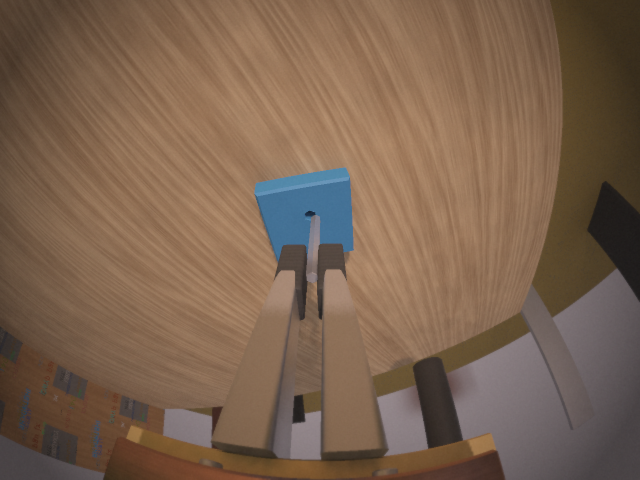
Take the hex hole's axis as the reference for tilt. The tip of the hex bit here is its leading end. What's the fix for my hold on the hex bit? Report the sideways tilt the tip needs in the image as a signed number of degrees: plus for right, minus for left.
-6°

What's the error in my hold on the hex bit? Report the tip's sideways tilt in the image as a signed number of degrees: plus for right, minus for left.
6°

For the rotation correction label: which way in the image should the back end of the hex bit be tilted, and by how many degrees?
Right, 6°

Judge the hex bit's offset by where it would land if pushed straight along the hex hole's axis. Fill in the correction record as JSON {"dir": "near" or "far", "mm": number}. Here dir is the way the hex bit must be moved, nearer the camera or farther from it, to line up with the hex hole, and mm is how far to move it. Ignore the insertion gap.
{"dir": "near", "mm": 1.8}

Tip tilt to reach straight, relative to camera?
13° toward the camera.

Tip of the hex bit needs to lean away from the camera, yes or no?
No

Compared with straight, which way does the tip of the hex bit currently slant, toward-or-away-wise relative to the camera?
Away from the camera

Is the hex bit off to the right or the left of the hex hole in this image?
The right
